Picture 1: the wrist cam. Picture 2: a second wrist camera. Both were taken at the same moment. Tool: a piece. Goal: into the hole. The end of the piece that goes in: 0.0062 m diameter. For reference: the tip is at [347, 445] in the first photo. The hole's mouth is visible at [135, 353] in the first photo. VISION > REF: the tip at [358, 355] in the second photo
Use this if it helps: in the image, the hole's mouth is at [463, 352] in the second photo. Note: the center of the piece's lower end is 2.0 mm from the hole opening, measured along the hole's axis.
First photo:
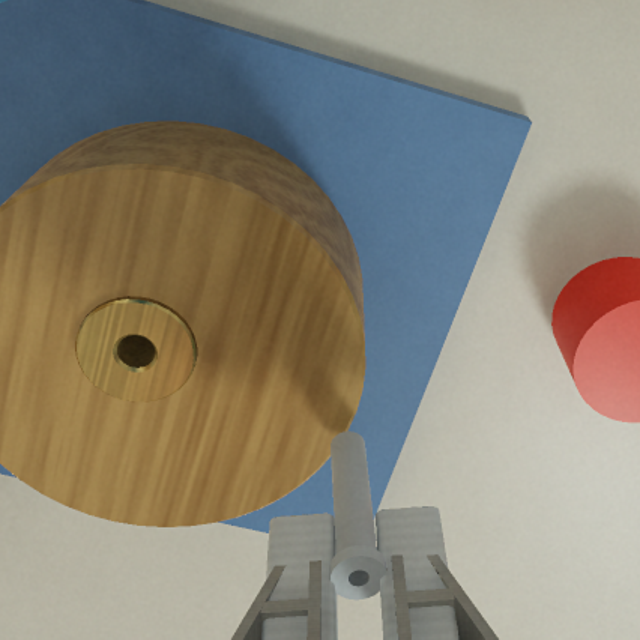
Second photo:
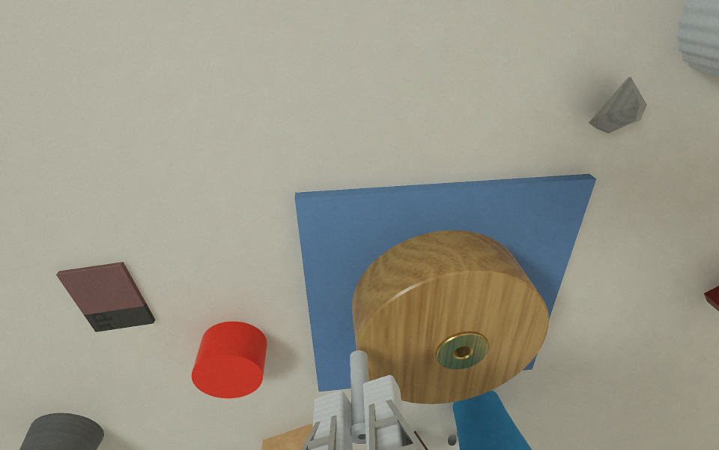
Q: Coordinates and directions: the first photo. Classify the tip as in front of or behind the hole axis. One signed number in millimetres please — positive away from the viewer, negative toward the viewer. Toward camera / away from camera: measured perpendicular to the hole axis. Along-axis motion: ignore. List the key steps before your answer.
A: The first photo: tip at [347, 445], hole at [135, 353]
The second photo: tip at [358, 355], hole at [463, 352]
Let g be the gap along the axis, d the offset away from the first photo's camera, and s the offset to the right in the first photo
s ≈ 39.8 mm
In the first photo it looks 1.9 mm out along the axis: 0.58 g + 0.79 d - 0.19 s = 1.9
In the second photo it looks -10.2 mm out along the axis: 0.82 g - 0.56 d - 0.15 s = -10.2
Solving: g = 2.0 mm, d = 10.5 mm
Answer: 10.5

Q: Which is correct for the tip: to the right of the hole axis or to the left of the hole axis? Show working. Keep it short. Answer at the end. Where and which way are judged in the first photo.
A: Tip at [347, 445], hole at [135, 353]
Gap along the axis ≈ 2.0 mm
Pushed straight in, it lands at [347, 438]
Its miss has a component of 224.8 px to the right
Scale that way ≈ 5.64 px/mm
Offset = 224.8 / 5.64 = 39.9 mm
Answer: right

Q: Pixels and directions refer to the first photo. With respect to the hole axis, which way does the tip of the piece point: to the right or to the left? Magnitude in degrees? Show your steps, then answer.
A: Tip at [347, 445]
20 mm back along its center line: [354, 530]
If it were straight, that would be at [347, 531]
The difference has a component of 6.9 px to the right
At about 6.31 px/mm, that's 6.9 / 6.31 = 1.1 mm
Its rear end leans asin(1.1 / 20) = 3° that way, so its tip points to the left
Answer: left, 3°
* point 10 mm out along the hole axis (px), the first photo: [119, 388]
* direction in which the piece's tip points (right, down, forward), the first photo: [-0.08, -0.35, 0.93]
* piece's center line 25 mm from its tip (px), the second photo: [362, 423]
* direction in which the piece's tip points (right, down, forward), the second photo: [-0.05, -0.55, 0.83]
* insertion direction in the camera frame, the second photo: [-0.11, -0.53, 0.84]
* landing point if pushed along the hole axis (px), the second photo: [358, 351]

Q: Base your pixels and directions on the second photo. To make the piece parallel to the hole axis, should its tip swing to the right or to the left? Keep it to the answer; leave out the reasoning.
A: left
